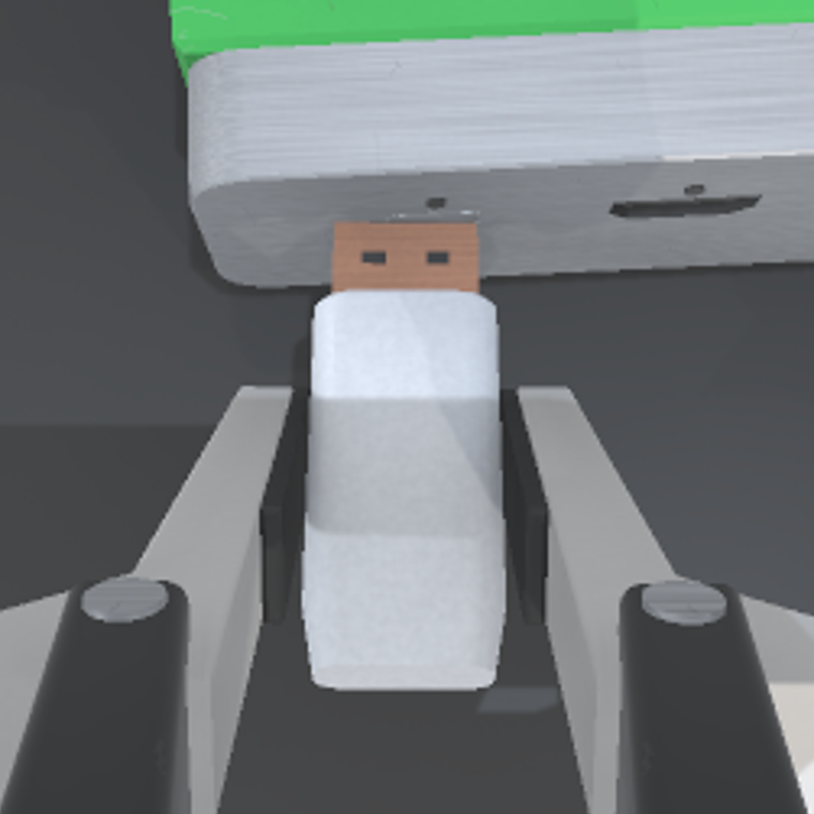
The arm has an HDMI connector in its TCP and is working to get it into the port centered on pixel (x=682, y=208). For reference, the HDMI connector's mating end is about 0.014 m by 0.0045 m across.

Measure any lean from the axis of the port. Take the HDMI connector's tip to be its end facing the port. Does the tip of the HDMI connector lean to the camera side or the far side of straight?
It leans to the far side, by 15°.

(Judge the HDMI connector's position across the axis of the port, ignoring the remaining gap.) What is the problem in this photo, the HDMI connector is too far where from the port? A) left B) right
A

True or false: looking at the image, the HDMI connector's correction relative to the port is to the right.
True

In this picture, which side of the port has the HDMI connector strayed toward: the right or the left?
It has strayed toward the left.
